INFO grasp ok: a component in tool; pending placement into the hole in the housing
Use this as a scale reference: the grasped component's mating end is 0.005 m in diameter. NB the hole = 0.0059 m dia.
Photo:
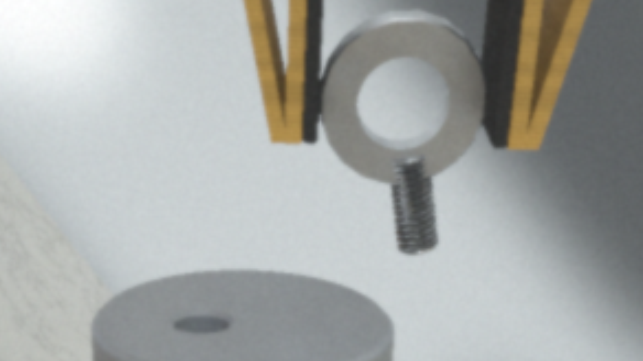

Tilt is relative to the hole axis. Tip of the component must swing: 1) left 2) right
1

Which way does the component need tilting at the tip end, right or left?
Left

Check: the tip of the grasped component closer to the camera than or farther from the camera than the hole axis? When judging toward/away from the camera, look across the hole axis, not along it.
Farther

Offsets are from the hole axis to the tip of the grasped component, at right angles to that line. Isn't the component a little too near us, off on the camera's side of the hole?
No

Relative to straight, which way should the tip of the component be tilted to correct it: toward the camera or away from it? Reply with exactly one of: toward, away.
toward
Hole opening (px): (201, 321)
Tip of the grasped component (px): (418, 246)
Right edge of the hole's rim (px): (229, 322)
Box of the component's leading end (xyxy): [397, 237, 438, 255]
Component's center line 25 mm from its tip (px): (394, 30)
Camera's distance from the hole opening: 13.6 cm
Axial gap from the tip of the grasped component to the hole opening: 1.3 mm
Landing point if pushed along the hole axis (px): (417, 257)
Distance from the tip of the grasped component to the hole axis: 32.9 mm
